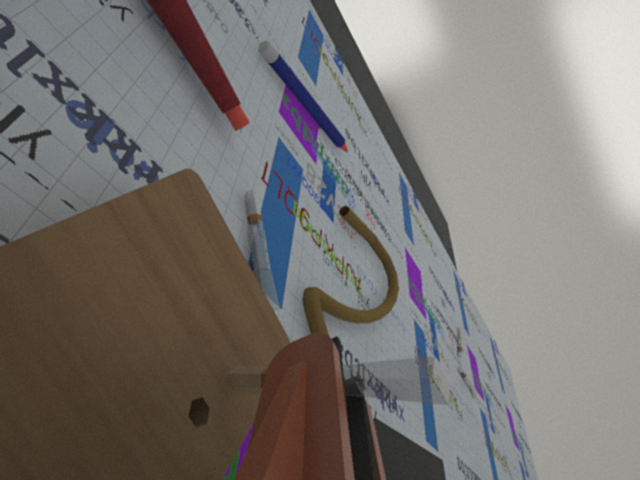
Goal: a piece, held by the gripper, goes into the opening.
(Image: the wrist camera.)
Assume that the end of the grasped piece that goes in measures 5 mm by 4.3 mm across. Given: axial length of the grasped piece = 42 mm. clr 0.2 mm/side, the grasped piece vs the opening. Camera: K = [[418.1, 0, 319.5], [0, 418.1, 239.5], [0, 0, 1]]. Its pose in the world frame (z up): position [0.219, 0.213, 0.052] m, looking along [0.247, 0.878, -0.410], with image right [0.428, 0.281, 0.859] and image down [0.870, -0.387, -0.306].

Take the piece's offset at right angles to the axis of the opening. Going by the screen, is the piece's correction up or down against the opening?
The correction is down on the screen.
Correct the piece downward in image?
Yes
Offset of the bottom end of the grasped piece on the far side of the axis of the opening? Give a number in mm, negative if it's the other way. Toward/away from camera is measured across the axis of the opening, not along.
7
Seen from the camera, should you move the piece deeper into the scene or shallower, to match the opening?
Shallower
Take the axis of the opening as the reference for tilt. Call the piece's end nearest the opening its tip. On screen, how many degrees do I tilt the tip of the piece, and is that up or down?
9.5°, down
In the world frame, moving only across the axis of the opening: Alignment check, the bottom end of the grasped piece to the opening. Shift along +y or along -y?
-y
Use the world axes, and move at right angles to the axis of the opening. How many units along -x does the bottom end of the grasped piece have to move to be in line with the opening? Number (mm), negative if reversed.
0
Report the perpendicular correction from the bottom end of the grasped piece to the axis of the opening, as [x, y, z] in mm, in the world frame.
[0.0, -8.4, 0.0]
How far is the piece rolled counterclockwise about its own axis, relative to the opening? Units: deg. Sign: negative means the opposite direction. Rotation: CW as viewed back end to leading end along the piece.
22.6
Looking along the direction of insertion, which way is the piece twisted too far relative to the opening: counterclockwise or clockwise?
counterclockwise
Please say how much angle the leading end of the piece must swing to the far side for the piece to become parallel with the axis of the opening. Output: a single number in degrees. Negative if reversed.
-1.4
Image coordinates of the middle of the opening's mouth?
(199, 412)
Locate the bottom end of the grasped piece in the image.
(229, 379)
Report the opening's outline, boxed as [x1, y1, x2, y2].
[188, 397, 209, 427]
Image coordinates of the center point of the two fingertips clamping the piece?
(320, 370)
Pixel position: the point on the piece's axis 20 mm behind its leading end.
(316, 380)
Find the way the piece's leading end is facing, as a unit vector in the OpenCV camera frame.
[-0.87, 0.15, 0.47]
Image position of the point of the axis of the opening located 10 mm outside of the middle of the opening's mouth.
(242, 404)
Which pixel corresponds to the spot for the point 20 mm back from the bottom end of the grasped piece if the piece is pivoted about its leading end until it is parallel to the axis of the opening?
(315, 360)
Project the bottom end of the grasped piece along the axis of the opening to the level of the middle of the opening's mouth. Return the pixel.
(221, 381)
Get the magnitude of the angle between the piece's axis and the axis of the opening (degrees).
9.6
